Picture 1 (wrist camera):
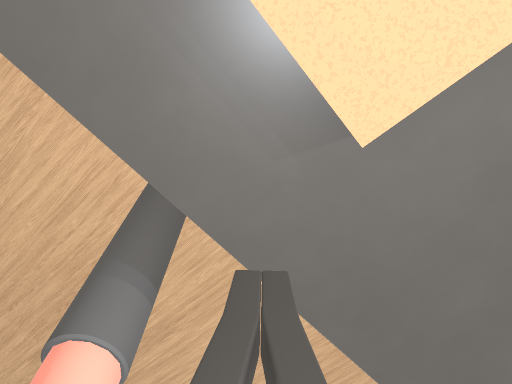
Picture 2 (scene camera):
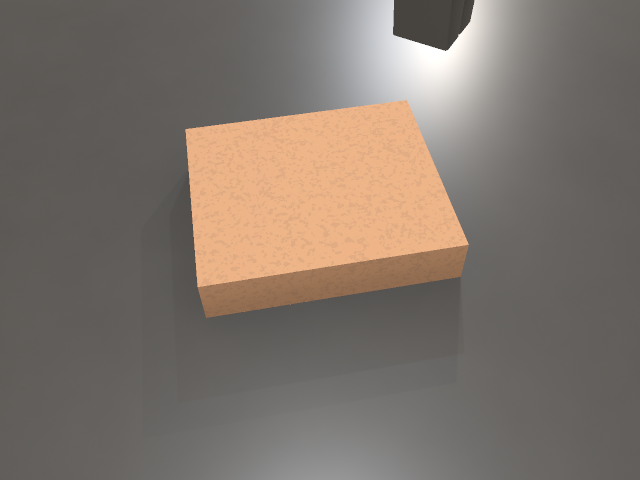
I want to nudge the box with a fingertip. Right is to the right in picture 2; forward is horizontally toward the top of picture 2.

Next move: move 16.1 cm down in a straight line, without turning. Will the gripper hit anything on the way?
No.
